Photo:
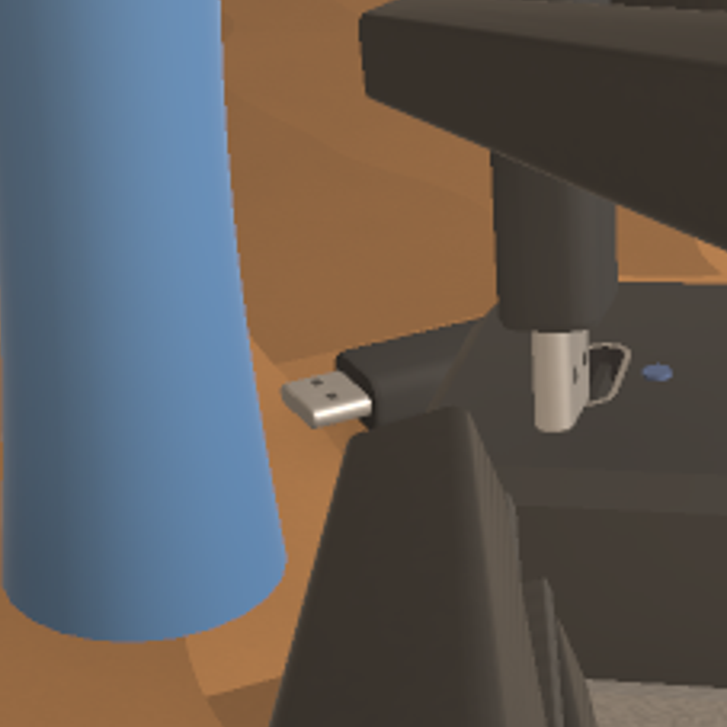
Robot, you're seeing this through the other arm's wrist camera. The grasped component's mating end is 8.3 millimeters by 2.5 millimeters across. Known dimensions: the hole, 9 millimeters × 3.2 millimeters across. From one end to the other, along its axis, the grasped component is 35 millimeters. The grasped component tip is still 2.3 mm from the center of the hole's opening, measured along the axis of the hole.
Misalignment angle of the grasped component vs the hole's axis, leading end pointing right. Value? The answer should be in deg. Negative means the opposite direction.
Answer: -1

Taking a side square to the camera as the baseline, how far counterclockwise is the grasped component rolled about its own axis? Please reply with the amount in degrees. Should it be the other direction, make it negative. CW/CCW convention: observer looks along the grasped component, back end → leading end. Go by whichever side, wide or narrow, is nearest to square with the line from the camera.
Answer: -12

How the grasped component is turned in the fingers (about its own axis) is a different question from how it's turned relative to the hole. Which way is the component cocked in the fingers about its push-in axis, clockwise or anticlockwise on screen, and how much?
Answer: anticlockwise, 27°

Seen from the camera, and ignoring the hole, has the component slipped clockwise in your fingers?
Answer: No

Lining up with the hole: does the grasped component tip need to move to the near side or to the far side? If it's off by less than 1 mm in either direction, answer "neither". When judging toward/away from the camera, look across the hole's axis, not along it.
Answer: Far side

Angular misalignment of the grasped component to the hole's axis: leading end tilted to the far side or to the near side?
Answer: Near side

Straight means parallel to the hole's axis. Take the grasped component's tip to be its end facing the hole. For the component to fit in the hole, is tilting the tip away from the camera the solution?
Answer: Yes

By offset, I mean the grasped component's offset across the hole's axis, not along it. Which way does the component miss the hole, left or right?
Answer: left

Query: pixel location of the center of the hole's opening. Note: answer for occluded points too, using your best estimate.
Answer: (595, 373)

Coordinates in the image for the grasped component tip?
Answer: (563, 413)

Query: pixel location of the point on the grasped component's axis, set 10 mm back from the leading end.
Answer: (557, 266)

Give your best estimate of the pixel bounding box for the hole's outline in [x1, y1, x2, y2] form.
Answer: [565, 346, 625, 401]

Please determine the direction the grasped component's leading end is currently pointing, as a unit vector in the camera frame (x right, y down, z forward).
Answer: [0.05, 0.91, 0.40]

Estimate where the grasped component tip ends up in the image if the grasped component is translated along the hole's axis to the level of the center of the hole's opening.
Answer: (565, 444)

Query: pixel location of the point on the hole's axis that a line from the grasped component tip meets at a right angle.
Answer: (594, 343)

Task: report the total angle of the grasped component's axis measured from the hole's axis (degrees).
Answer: 9
